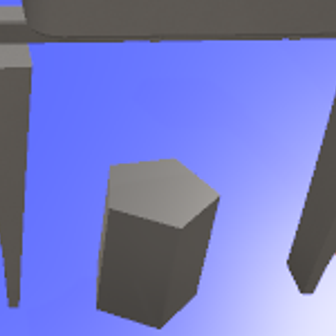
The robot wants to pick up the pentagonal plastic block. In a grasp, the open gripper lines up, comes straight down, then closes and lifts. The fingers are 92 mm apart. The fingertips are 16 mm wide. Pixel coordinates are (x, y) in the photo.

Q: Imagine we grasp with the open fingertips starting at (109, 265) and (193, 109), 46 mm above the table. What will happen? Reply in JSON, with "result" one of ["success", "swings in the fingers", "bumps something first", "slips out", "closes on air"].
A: {"result": "closes on air"}
